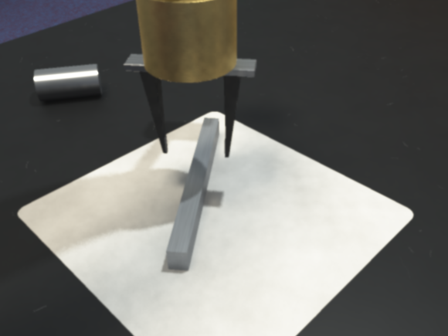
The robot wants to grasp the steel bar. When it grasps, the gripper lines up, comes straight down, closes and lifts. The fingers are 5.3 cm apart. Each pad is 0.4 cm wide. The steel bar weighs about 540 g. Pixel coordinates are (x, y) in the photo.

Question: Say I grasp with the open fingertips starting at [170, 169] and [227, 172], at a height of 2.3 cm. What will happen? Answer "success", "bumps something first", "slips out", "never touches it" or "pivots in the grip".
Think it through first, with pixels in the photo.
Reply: Way in: clear.
Between the pads: nothing. They close 0.3 cm short of it.
Answer: never touches it
